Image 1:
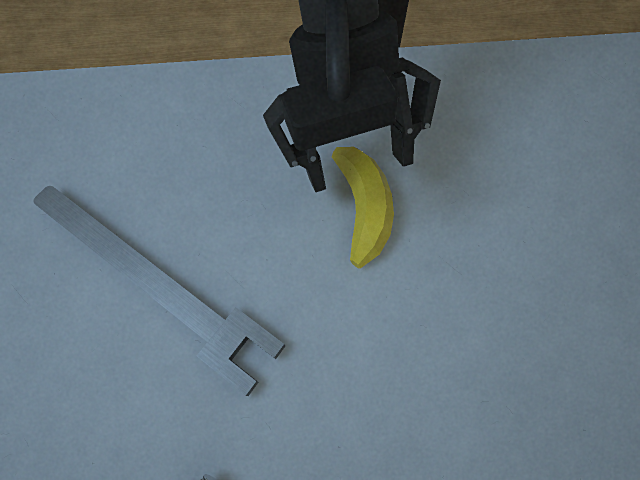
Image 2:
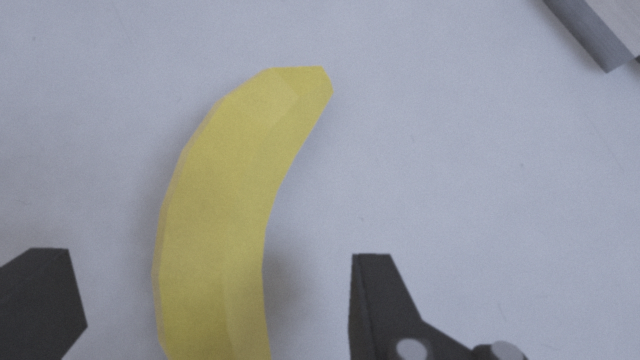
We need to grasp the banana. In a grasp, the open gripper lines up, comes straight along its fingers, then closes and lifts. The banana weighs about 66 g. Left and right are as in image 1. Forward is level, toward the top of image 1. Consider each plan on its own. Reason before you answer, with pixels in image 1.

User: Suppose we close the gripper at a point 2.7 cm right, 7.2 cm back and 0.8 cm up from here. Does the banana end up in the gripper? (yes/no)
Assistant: Open fingertips: (357, 258) and (438, 233)
Their height above the table: 4.0 cm
Way in: clear.
Between the pads: nothing. They close 1.4 cm to the side of it.
Answer: no

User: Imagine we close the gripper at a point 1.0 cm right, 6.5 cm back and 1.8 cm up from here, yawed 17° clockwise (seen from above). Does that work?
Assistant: Open fingertips: (333, 234) and (421, 233)
Their height above the table: 5.0 cm
Way in: clear.
Between the pads: nothing. They close 3.0 cm short of it.
Answer: No.

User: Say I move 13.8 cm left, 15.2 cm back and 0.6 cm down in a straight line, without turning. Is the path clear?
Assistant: Path of the gripper's tip: (360, 171) to (186, 350)
Height above the table: 3.2 cm to 2.7 cm
After 2.1 cm, a finger hits the banana at (377, 169).
Answer: No.
